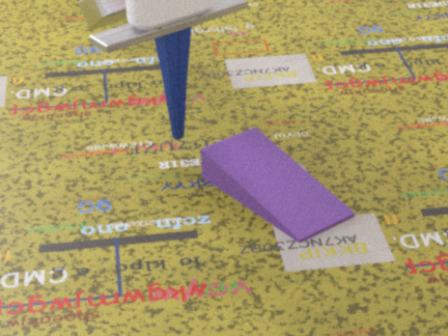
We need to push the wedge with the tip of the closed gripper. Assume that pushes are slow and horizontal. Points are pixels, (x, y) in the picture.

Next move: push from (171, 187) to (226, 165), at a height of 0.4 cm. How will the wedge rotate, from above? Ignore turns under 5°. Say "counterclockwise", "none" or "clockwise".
clockwise

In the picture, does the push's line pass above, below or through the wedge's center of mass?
Above it

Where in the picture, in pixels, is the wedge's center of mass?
(263, 178)

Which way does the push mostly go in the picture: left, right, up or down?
right
